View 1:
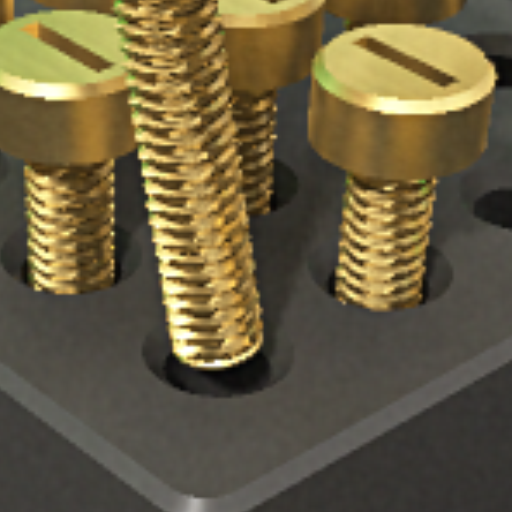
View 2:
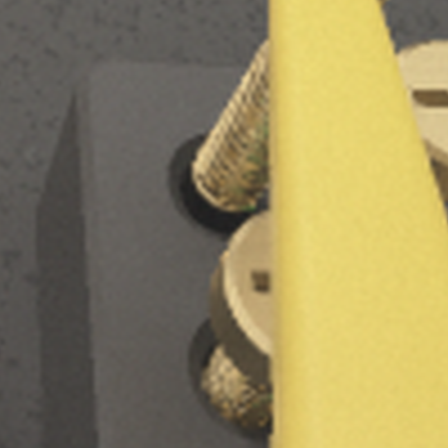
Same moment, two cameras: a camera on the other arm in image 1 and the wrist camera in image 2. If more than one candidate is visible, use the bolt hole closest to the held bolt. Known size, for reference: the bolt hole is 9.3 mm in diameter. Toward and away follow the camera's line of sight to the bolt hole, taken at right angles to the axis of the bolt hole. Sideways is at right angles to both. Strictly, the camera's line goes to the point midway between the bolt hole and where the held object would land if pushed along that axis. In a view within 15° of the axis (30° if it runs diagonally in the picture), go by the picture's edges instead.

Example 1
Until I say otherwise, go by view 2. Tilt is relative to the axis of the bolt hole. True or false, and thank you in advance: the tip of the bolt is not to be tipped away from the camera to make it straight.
False
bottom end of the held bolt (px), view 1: [218, 345]
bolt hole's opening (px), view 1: [218, 351]
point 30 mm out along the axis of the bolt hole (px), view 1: [233, 16]
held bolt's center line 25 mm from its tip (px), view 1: [176, 70]
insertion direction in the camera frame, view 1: [-0.01, 0.73, 0.68]
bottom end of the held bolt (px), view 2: [225, 181]
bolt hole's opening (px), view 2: [225, 186]
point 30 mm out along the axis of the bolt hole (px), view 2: [300, 34]
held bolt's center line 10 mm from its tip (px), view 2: [258, 127]
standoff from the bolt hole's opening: 1 mm
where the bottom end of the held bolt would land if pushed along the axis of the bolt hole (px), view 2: [223, 185]
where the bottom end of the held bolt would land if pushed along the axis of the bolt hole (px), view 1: [218, 352]
